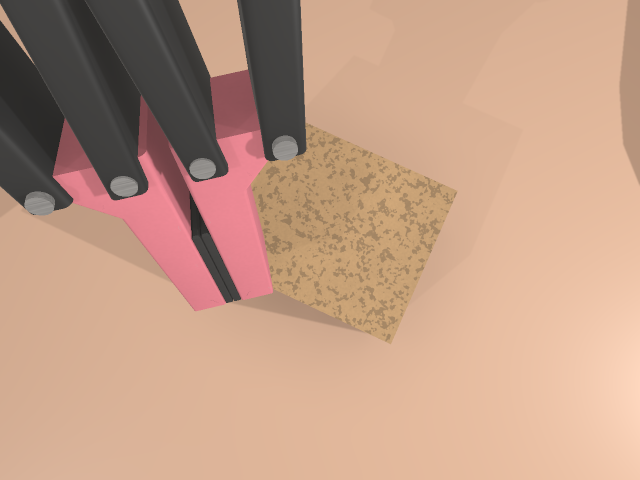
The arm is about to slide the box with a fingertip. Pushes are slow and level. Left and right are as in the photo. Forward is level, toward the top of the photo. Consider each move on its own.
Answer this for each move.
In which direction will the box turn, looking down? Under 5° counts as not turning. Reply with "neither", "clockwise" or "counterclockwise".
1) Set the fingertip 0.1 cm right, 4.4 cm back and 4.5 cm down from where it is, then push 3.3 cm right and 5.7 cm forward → counterclockwise
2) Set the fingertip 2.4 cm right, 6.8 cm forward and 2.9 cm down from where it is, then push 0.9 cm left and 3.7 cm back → counterclockwise
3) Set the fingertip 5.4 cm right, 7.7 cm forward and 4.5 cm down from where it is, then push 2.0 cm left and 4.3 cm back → neither
